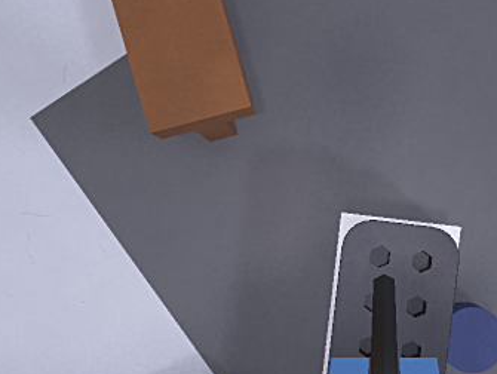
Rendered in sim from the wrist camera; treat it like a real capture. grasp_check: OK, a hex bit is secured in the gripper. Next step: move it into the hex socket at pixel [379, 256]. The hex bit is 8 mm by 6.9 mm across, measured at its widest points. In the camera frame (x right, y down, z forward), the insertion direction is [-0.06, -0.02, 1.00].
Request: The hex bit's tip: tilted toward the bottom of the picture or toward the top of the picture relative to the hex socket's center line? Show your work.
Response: Tip at (384, 284)
30 mm back along its center line: (384, 335)
If it were straight, that would be at (390, 292)
The difference has a component of 44.1 px toward the bottom of the picture
At about 3.63 px/mm, that's 44.1 / 3.63 = 12.1 mm
Its rear end leans asin(12.1 / 30) = 24° that way, so its tip points toward the top of the picture
Final answer: Up

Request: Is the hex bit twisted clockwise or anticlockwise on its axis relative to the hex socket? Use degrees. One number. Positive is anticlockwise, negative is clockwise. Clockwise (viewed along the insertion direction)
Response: 8

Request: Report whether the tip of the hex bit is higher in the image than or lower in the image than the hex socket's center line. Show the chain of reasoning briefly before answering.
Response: Tip at (384, 284), hex socket at (379, 256)
Gap along the axis ≈ 31.1 mm
Pushed straight in, it lands at (379, 277)
Its miss has a component of 20.7 px toward the bottom of the picture
Scale that way ≈ 2.62 px/mm
Offset = 20.7 / 2.62 = 7.9 mm
Final answer: Lower

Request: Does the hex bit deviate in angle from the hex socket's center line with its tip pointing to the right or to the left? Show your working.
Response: Tip at (384, 284)
30 mm back along its center line: (384, 335)
If it were straight, that would be at (390, 292)
The difference has a component of 6.0 px to the left
At about 3.63 px/mm, that's 6.0 / 3.63 = 1.7 mm
Its rear end leans asin(1.7 / 30) = 3° that way, so its tip points to the right
Final answer: Right
